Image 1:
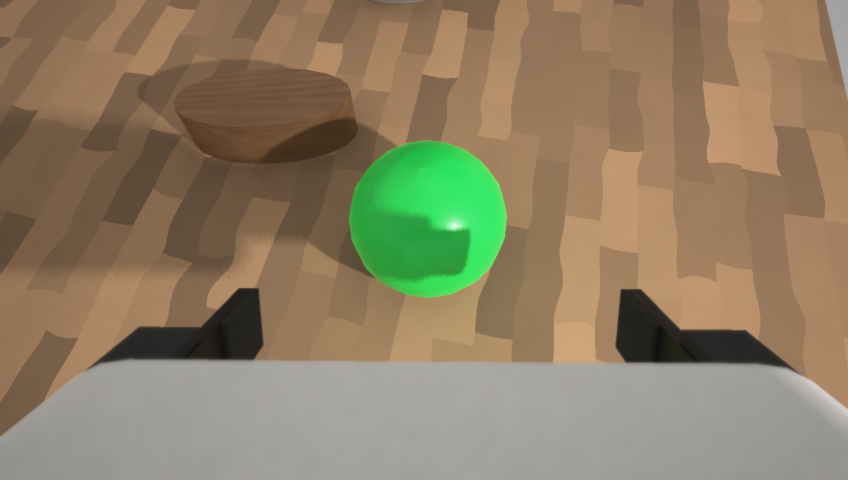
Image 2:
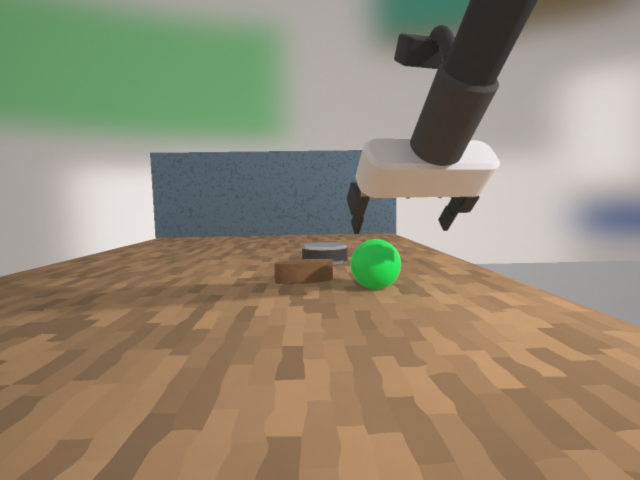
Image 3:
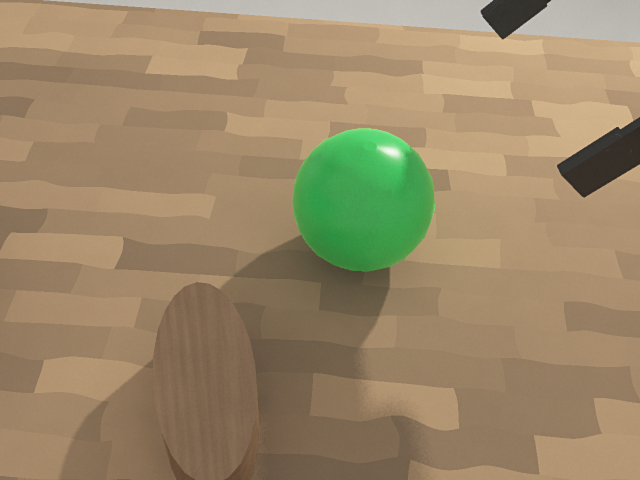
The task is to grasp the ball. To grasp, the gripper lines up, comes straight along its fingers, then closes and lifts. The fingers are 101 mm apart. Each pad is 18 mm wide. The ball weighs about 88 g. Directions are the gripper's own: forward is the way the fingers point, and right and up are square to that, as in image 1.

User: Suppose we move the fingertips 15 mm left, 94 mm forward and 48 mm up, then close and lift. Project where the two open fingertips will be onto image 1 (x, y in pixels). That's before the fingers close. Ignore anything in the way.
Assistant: (284, 124) and (524, 123)

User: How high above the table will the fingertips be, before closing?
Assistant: 54 mm

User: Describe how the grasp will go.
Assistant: It slips out as the fingers close.

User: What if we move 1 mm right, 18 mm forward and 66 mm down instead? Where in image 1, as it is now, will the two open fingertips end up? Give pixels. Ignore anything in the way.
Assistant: (296, 472) and (589, 475)

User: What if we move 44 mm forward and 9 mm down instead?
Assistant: (299, 292) and (578, 293)

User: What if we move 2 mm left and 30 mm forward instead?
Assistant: (283, 280) and (584, 281)

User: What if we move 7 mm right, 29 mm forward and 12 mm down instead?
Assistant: (310, 317) and (609, 318)
